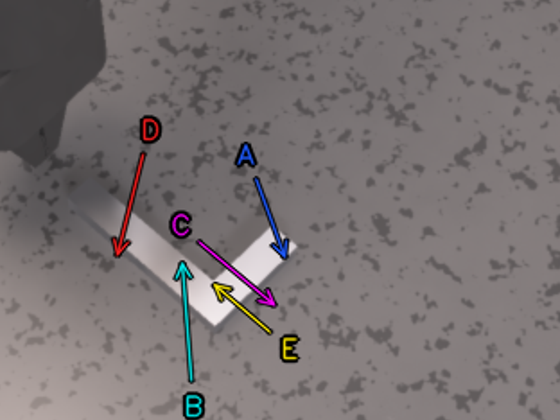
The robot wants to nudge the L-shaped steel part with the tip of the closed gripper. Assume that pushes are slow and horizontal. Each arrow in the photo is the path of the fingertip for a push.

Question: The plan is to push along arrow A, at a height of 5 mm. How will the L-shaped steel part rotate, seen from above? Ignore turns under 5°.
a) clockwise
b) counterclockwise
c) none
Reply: a

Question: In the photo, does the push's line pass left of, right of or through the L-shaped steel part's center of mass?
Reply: Right of it

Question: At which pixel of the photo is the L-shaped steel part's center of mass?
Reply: (181, 257)

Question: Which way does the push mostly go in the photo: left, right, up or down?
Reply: down
